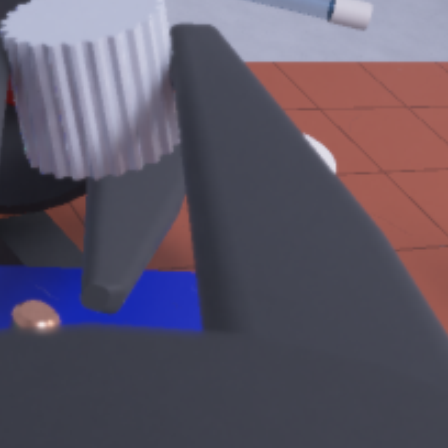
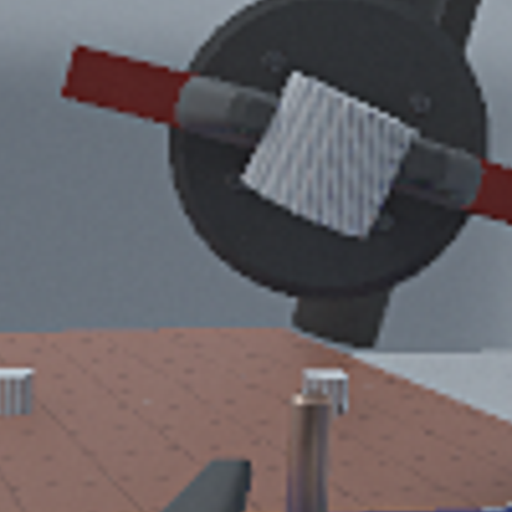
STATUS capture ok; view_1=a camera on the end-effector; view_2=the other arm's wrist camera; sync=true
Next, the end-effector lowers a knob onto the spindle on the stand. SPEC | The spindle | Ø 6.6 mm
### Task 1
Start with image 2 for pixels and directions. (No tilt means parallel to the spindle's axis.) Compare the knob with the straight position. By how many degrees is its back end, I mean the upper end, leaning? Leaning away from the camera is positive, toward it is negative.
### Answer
-4°
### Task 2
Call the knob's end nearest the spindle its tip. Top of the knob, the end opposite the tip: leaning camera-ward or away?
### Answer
Camera-ward
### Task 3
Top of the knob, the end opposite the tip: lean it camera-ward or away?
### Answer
Away
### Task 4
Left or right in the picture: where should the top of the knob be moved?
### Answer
Left
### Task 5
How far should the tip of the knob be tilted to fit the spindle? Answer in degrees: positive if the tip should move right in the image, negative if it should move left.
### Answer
+23°
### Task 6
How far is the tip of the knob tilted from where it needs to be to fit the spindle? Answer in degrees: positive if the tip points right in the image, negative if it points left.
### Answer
-23°
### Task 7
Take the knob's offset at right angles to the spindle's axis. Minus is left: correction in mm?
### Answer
3 mm
